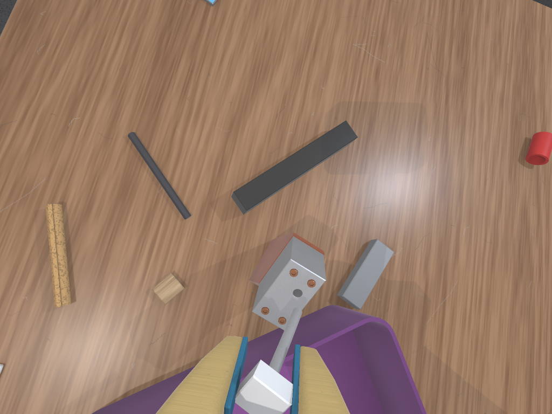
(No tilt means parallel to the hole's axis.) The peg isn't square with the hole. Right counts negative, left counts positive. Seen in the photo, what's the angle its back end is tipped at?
11.8°
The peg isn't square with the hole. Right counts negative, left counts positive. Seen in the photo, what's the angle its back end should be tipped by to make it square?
-11.8°
